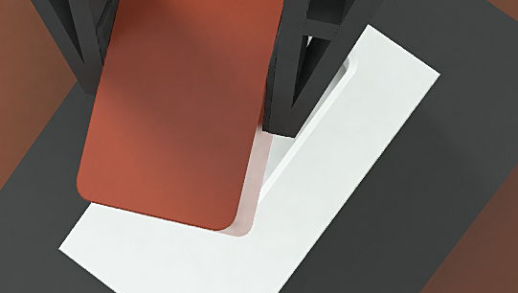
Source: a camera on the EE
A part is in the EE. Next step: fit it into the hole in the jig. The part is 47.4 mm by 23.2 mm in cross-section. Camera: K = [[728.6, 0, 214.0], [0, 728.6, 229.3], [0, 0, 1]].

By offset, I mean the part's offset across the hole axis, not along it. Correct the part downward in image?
No
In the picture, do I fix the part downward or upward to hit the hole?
Fix it upward in the picture.
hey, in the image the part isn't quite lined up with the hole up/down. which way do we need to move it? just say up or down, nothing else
up
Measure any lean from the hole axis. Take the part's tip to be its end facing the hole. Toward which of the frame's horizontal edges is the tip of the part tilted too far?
Toward the bottom edge
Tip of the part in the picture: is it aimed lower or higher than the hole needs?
lower
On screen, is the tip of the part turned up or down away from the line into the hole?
down
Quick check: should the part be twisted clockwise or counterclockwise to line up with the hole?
clockwise
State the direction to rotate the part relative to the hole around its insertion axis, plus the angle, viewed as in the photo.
clockwise, 23°
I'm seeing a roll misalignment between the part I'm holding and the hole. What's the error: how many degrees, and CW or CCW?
23° CCW
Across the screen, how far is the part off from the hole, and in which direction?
5.8 mm to the left
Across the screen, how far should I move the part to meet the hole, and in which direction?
5.8 mm to the right
